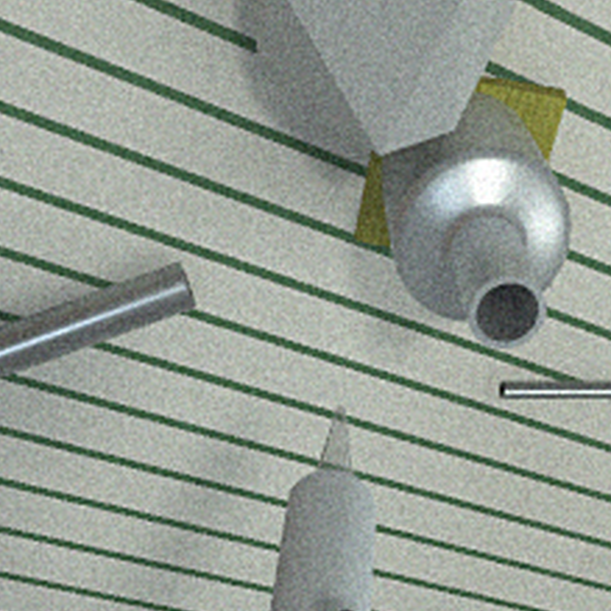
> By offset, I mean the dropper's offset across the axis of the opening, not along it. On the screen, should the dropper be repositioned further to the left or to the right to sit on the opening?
It should be repositioned further to the right.

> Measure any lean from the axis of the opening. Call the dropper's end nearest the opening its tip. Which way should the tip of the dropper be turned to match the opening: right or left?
Left

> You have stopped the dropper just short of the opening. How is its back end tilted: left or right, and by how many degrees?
Left, 4°

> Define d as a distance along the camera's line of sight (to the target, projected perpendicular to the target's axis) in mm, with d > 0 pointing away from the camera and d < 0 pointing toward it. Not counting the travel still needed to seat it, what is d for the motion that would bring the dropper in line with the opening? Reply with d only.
-6.1

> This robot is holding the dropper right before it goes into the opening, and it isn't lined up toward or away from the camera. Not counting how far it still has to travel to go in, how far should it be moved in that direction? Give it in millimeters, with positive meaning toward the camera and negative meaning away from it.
+6.1 mm
